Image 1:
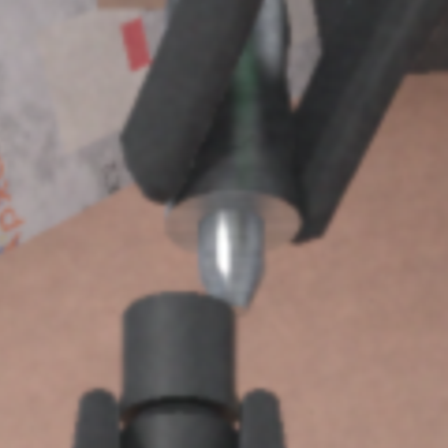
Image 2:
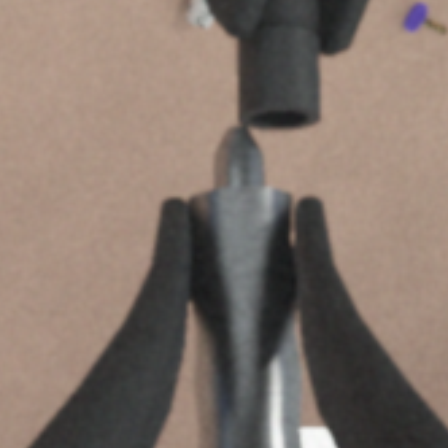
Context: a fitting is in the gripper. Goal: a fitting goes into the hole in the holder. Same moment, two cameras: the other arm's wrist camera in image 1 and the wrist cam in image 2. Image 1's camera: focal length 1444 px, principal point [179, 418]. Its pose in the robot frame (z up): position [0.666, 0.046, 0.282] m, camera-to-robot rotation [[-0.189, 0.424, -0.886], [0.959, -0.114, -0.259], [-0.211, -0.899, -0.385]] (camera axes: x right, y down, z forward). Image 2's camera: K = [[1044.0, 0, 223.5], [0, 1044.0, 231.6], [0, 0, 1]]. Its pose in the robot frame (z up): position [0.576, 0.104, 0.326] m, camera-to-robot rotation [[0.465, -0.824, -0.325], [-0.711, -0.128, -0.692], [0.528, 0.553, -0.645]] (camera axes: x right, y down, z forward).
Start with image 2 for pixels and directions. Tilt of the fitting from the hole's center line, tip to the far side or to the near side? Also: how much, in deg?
far side, 2 deg
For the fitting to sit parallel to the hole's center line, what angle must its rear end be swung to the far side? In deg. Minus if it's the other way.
2
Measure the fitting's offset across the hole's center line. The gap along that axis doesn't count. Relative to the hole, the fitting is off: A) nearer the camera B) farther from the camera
A
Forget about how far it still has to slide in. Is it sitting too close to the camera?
Yes
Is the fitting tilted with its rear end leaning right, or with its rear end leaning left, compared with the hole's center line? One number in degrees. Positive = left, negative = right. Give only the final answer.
-2
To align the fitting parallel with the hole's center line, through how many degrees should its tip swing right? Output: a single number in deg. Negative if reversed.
2
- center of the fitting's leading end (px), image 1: [234, 312]
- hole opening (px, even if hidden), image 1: [179, 318]
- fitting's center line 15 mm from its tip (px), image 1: [230, 168]
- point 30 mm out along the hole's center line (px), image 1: [179, 44]
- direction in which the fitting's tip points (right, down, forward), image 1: [0.01, 0.93, -0.37]
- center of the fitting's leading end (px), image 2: [237, 128]
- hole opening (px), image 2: [279, 119]
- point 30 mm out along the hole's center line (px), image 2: [283, 369]
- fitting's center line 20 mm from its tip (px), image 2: [243, 293]
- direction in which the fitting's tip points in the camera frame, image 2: [-0.03, -0.98, 0.22]
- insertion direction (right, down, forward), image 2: [-0.01, -0.98, 0.19]
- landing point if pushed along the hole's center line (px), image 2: [237, 117]
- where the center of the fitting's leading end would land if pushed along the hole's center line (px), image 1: [234, 326]
